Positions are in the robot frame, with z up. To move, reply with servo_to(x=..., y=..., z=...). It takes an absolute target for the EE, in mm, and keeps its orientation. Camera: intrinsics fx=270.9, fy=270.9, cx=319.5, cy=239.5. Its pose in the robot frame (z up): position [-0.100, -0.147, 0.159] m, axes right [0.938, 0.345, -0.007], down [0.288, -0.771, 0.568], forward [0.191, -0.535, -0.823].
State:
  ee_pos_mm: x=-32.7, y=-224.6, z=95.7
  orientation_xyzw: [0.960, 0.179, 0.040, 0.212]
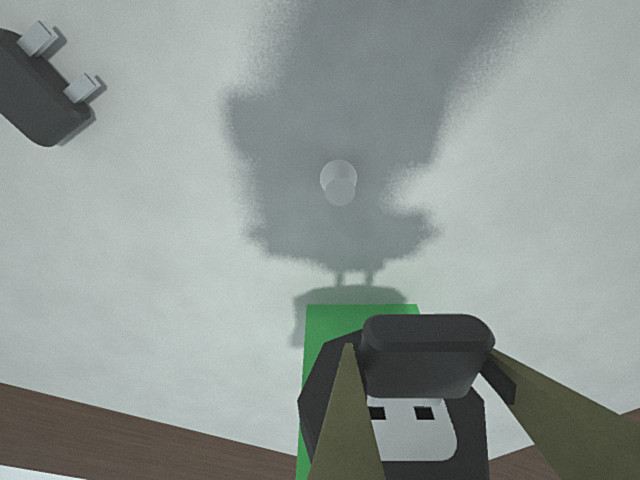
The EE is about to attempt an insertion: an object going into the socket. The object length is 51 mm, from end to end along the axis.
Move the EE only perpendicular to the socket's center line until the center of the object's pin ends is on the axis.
servo_to(x=-32.6, y=-224.6, z=95.1)
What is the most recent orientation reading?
[0.960, 0.179, 0.040, 0.212]
